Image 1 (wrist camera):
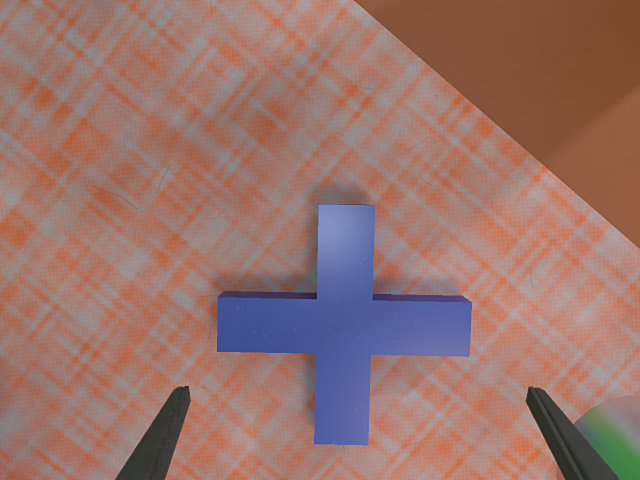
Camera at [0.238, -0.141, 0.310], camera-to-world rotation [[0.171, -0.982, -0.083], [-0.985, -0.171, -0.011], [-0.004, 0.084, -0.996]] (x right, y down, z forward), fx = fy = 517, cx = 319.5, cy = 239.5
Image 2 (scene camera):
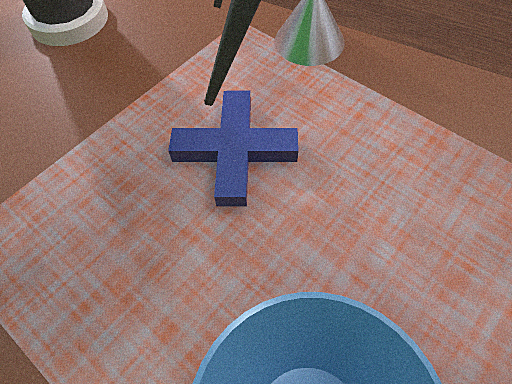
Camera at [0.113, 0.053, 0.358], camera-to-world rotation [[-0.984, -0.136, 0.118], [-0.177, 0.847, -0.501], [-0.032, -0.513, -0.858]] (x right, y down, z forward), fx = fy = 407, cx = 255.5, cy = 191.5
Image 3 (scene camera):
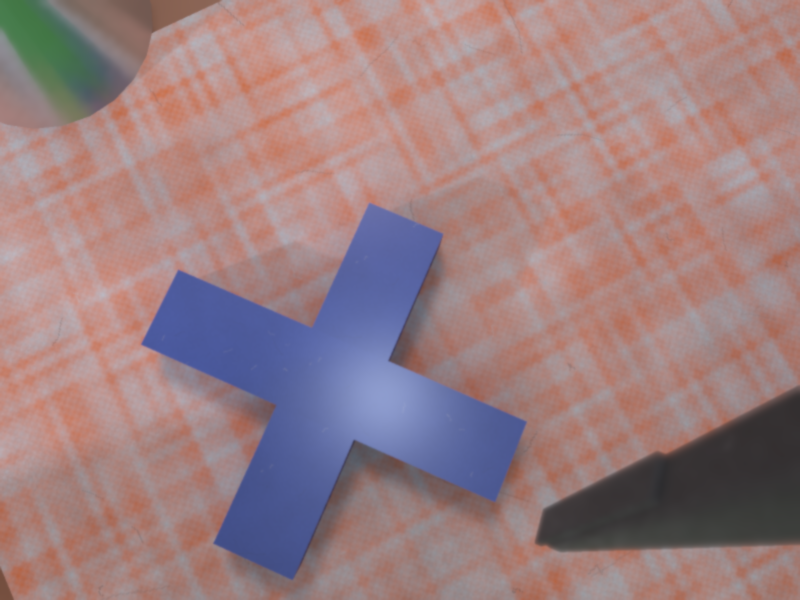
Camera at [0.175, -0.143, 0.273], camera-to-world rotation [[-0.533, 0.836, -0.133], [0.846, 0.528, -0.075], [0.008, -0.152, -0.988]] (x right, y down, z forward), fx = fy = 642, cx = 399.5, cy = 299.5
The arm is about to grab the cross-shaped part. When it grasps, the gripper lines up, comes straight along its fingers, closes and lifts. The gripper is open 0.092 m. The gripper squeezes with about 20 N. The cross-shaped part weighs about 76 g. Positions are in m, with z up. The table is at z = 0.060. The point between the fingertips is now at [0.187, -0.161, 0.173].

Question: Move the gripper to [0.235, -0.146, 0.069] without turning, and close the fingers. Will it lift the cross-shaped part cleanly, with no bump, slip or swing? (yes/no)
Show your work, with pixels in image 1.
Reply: Open fingertips: [231, 205] and [429, 205]
Their height above the table: 0.009 m
Way in: clear.
The fingers overlap it by 0.008 m from their tips.
Width at the pads: 0.025 m
Once gripped, the pads press on it head-on.
Weight: about 76 g
Center of mass: [343, 322]
The pads can hold that.
Answer: yes

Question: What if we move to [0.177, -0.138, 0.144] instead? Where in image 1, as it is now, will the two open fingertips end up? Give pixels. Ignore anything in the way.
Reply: [139, 376] and [417, 377]

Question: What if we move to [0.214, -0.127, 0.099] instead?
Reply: [164, 247] and [388, 247]
